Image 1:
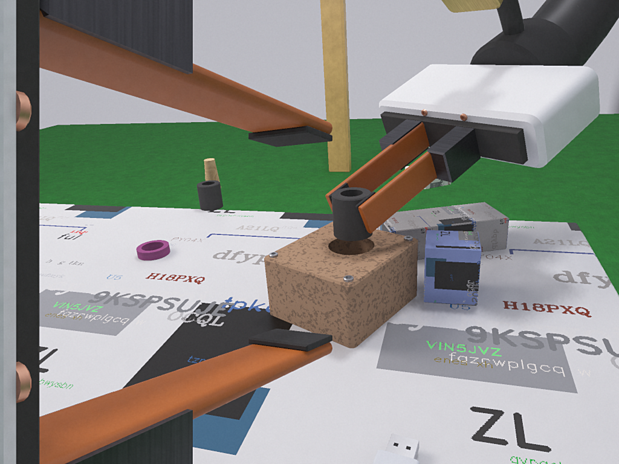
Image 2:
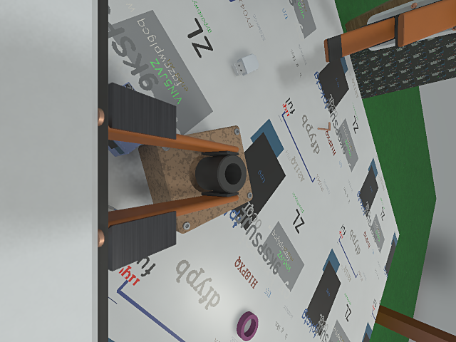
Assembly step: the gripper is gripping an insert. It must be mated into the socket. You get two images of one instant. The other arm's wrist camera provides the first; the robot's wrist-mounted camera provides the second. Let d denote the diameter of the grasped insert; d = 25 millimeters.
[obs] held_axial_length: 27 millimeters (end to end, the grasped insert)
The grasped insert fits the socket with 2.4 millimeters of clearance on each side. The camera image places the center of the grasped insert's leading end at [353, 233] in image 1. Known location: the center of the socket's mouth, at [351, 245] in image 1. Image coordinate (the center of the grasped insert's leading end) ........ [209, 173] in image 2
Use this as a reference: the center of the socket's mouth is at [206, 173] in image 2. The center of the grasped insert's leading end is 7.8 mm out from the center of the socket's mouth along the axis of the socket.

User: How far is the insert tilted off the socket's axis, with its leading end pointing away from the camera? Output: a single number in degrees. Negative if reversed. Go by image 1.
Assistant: 0

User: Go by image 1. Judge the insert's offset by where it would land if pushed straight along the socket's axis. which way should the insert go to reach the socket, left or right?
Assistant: left

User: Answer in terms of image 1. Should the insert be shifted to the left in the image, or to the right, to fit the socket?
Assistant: It should be shifted to the left.

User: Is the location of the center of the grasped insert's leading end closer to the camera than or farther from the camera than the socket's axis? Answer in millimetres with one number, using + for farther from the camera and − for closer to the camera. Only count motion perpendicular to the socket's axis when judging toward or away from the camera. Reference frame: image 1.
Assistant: 1.1
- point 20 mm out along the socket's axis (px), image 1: [350, 216]
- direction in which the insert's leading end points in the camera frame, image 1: [0.07, 0.92, 0.38]
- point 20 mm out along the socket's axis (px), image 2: [221, 173]
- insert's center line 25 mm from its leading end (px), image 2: [231, 173]
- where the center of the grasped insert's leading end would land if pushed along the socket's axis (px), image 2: [204, 173]
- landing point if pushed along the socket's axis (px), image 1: [353, 244]
